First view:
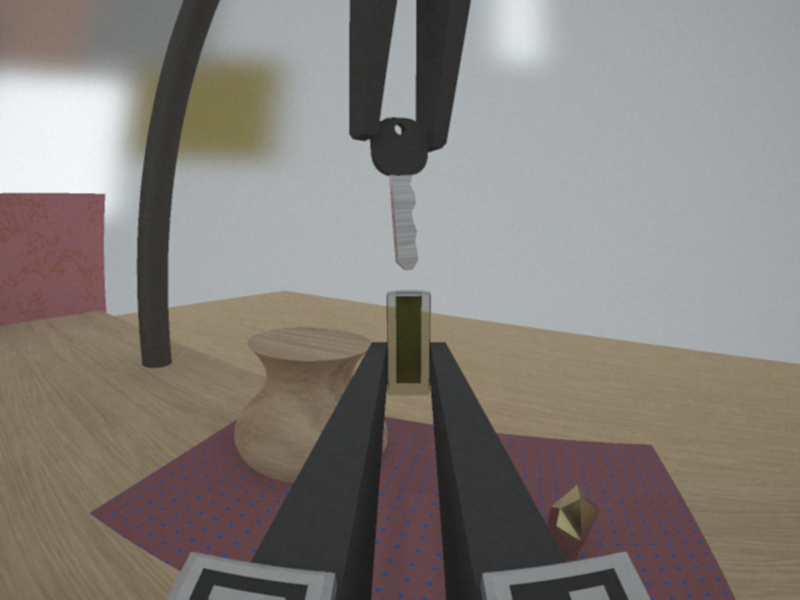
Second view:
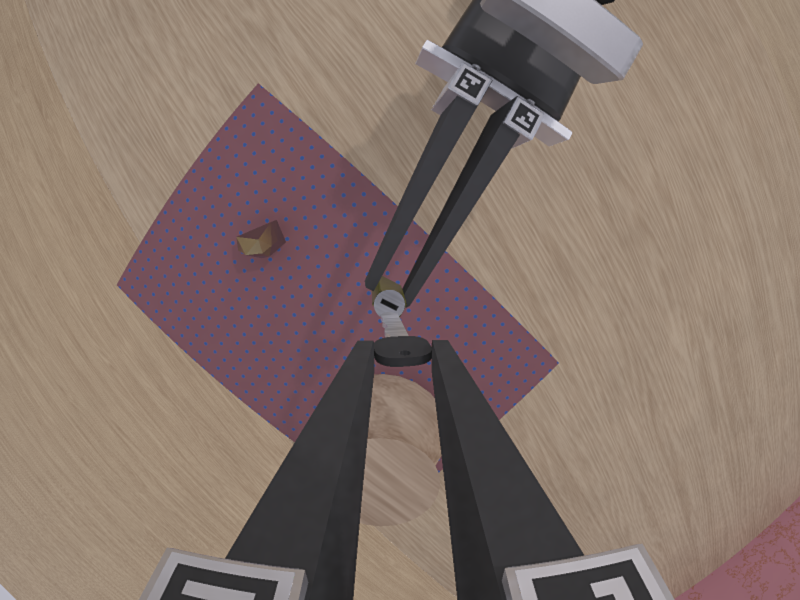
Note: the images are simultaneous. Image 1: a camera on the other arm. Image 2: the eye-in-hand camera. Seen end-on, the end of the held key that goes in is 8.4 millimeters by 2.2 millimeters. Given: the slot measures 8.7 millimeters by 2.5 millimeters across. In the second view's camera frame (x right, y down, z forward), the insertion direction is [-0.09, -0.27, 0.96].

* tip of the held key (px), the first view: x=408, y=269
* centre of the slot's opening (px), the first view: x=408, y=293
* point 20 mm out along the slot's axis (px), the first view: x=408, y=232
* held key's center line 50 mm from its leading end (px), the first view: x=397, y=123
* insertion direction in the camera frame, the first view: [0.00, 0.99, 0.15]
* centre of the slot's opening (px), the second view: x=389, y=304
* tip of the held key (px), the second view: x=387, y=314
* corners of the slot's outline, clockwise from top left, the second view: x=382, y=298, x=398, y=306, x=396, y=311, x=379, y=302
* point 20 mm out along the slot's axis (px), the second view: x=391, y=318
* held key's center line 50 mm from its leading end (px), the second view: x=406, y=360
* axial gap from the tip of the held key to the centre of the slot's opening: 7.6 mm
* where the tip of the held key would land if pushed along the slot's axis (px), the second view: x=386, y=309
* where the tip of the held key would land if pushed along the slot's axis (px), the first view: x=408, y=291

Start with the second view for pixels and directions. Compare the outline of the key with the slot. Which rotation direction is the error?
Counterclockwise

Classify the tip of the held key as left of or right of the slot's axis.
left

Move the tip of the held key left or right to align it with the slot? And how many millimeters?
right, 1.5 mm

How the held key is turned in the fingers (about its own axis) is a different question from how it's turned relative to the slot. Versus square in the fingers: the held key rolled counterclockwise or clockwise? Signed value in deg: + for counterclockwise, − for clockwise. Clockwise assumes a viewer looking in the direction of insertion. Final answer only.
0

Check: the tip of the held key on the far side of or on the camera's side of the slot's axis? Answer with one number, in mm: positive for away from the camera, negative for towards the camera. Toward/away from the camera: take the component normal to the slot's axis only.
2.1

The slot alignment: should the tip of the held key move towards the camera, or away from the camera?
towards

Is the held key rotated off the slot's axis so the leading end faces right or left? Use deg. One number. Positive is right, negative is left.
-5
